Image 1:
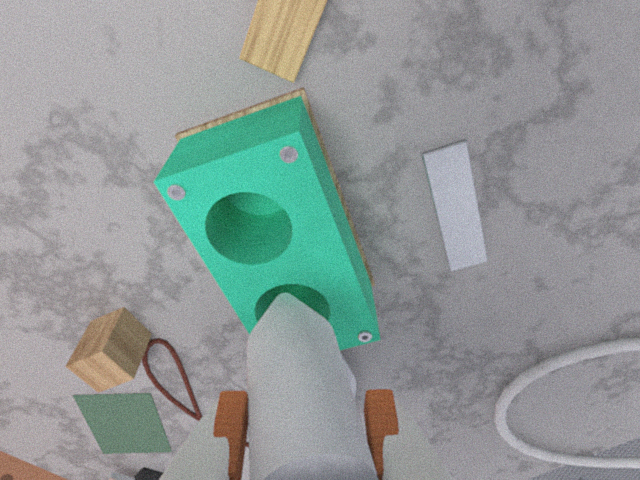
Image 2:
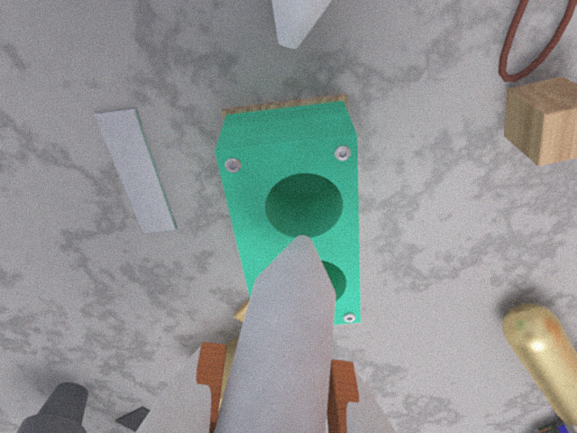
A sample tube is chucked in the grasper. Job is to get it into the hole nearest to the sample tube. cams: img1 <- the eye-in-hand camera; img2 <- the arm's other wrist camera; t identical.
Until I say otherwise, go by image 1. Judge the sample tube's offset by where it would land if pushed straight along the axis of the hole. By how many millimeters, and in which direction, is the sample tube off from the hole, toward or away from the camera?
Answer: 11.6 mm toward the camera
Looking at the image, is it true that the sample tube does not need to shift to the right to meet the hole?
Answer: No
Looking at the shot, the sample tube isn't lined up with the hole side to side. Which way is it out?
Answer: Left
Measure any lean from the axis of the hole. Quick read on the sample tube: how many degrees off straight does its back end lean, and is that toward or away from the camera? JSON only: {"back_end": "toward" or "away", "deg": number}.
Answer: {"back_end": "toward", "deg": 9}
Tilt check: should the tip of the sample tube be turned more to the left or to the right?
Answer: right
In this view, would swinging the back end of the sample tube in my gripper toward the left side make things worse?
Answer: No
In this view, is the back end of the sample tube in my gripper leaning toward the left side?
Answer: No
